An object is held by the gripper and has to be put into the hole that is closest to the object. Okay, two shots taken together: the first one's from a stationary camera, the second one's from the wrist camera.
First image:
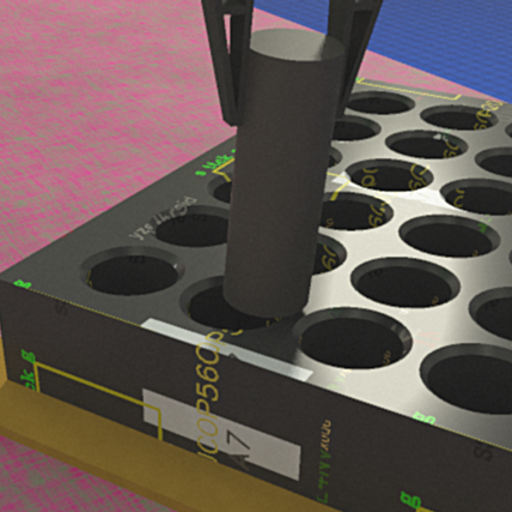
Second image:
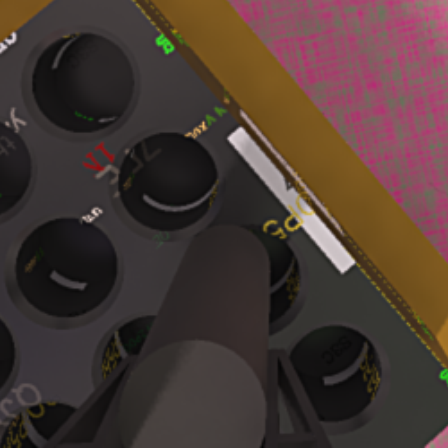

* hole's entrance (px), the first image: x=235, y=301
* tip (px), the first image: x=265, y=294
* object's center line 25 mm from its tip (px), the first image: x=276, y=203
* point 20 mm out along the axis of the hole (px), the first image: x=236, y=229
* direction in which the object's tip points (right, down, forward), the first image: [-0.06, 0.81, 0.58]
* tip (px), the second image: x=225, y=269
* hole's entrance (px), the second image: x=251, y=282
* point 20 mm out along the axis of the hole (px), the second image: x=253, y=320
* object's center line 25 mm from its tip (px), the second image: x=216, y=311
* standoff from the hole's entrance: 3.3 mm
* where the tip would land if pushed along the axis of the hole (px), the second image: x=226, y=264
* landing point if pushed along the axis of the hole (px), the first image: x=265, y=305
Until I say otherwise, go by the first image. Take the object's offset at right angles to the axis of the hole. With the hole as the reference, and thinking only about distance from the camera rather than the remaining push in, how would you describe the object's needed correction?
Further from the camera
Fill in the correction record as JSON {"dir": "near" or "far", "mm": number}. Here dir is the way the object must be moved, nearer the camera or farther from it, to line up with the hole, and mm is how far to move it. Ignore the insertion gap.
{"dir": "far", "mm": 2.1}
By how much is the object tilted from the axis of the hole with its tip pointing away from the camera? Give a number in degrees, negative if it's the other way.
2
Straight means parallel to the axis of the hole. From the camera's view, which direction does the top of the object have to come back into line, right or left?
Left
